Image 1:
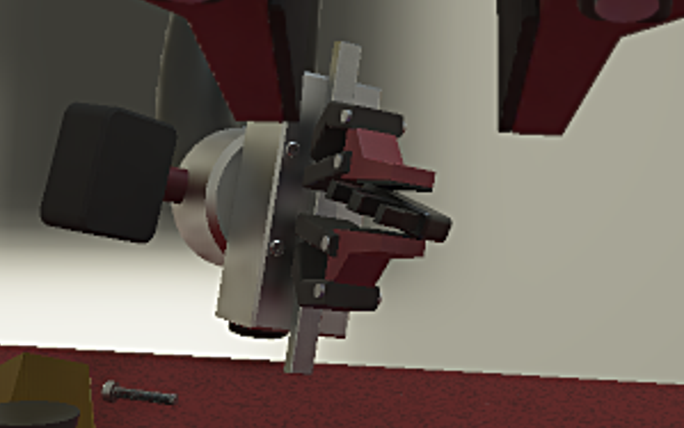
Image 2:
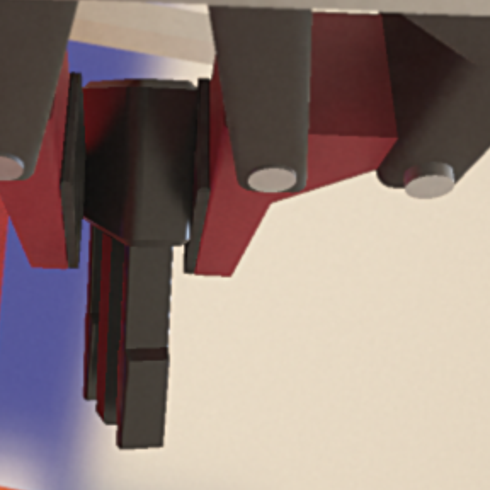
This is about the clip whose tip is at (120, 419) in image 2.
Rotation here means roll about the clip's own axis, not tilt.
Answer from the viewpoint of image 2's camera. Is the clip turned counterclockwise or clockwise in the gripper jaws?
counterclockwise
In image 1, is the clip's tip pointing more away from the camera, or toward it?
toward
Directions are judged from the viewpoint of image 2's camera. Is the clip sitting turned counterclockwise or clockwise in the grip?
counterclockwise
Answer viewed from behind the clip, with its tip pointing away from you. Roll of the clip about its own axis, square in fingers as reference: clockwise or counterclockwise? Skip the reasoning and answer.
counterclockwise
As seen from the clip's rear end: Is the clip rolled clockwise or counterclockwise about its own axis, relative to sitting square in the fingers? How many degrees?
counterclockwise, 17 degrees
